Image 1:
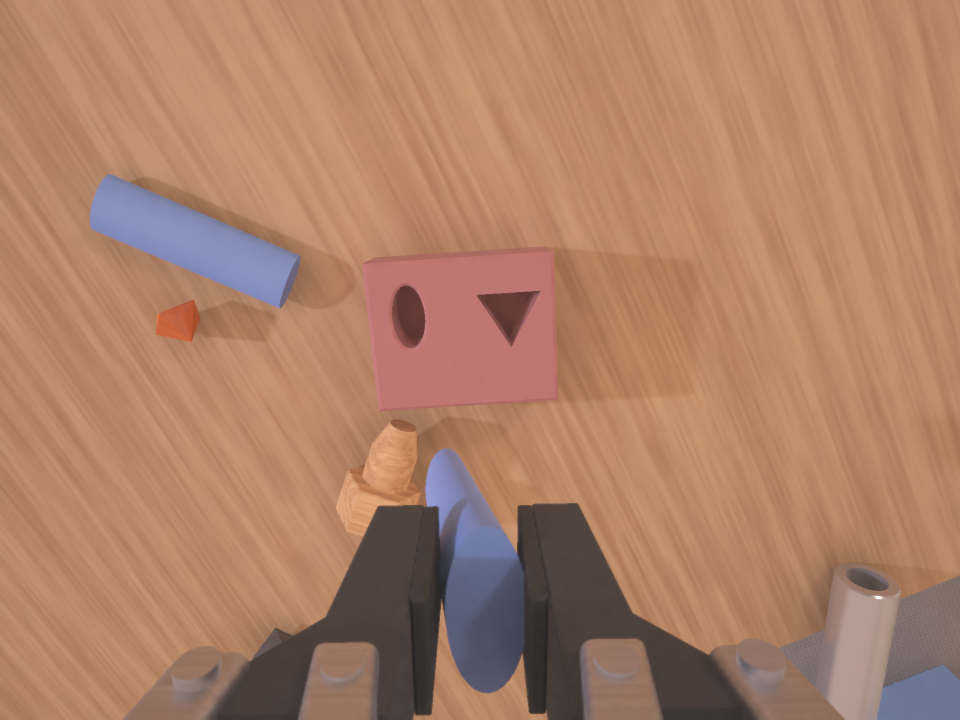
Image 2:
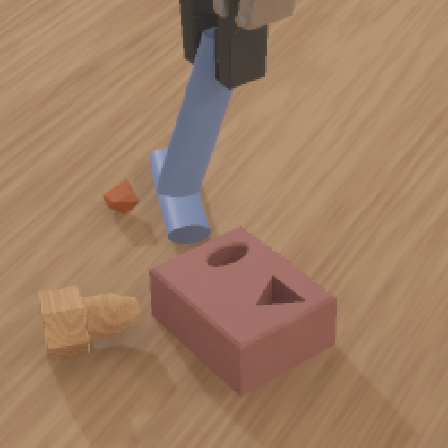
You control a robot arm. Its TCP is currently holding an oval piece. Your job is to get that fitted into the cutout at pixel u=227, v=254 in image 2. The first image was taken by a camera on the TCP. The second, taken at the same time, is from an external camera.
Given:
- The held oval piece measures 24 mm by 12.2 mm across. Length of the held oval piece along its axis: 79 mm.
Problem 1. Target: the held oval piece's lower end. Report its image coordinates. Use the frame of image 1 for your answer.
[447, 490]
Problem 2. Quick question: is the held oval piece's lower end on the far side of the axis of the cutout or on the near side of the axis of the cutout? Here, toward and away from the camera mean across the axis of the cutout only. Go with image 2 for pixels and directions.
Near side
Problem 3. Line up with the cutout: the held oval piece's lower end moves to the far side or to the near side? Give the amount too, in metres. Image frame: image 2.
Far side, 0.0350 m
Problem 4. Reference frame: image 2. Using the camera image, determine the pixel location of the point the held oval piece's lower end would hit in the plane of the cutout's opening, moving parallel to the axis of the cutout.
[182, 300]
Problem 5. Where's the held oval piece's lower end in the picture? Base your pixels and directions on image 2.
[178, 188]
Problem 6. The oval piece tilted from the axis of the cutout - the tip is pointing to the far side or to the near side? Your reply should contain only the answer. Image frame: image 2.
Near side
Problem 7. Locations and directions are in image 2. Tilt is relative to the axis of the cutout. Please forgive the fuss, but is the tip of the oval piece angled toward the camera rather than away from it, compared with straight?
Yes
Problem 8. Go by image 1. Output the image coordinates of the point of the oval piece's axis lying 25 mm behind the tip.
[454, 513]
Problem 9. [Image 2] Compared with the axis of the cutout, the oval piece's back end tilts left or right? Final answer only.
Right
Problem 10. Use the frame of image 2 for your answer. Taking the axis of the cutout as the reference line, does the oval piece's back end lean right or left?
Right
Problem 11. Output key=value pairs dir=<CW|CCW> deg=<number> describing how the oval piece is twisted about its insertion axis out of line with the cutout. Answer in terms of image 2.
dir=CW deg=3.2
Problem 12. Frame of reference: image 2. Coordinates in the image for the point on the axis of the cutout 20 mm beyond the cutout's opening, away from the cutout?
[226, 221]
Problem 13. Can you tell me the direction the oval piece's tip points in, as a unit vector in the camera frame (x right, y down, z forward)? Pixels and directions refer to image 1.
[-0.13, 0.03, 0.99]
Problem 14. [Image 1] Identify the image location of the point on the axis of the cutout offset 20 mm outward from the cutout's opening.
[401, 328]
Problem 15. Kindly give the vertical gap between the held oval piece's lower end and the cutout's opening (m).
0.0648 m
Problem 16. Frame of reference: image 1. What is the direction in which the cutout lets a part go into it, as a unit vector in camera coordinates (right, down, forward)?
[-0.01, -0.24, 0.97]
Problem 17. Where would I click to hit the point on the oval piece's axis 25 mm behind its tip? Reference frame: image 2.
[193, 142]
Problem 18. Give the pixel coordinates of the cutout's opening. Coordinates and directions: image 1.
[408, 317]
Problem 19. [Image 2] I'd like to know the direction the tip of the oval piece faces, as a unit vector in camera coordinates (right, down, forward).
[-0.23, 0.86, 0.46]
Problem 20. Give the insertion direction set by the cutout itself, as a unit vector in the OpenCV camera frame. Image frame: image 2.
[0.07, 0.87, 0.50]
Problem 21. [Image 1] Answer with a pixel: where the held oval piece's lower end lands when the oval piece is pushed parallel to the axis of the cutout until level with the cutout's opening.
[455, 411]
